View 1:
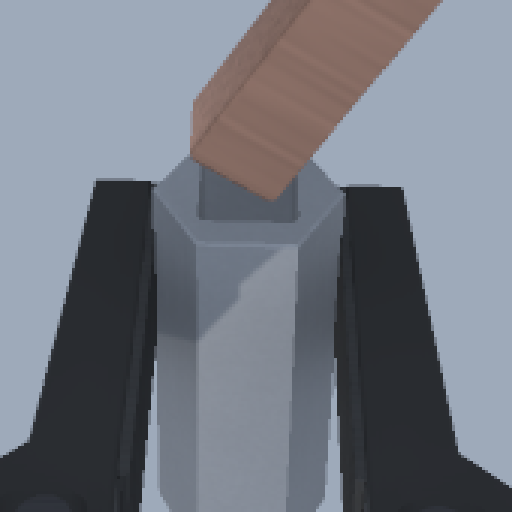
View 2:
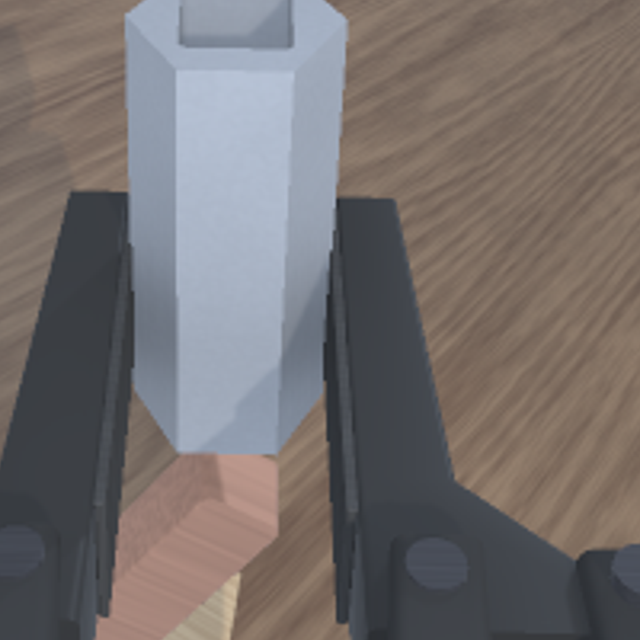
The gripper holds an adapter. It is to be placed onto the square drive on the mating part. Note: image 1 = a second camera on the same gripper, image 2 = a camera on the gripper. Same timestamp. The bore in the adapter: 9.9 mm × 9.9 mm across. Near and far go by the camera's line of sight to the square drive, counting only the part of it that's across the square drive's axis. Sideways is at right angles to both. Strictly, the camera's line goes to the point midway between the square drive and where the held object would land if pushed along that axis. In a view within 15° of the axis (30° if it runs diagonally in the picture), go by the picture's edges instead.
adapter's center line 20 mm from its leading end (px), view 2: (231, 241)
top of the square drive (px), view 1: (229, 155)
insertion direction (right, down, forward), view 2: [-0.55, 0.68, 0.49]
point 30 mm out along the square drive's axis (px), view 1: (69, 355)
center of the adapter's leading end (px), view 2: (228, 393)
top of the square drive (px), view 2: (244, 479)
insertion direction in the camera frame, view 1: [0.55, -0.73, -0.41]
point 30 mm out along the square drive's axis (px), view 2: (424, 307)
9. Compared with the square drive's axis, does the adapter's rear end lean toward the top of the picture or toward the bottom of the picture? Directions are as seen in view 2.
up
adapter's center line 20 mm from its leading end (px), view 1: (245, 336)
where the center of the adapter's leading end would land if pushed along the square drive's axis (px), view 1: (278, 153)
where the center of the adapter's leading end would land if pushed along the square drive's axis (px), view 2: (200, 420)
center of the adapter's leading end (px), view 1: (248, 189)
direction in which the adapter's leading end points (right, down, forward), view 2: [-0.01, 0.85, 0.52]
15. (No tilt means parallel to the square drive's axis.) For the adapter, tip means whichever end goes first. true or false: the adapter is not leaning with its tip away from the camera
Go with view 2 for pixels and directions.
false
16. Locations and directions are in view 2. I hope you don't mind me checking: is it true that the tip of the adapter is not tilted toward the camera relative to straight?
Yes
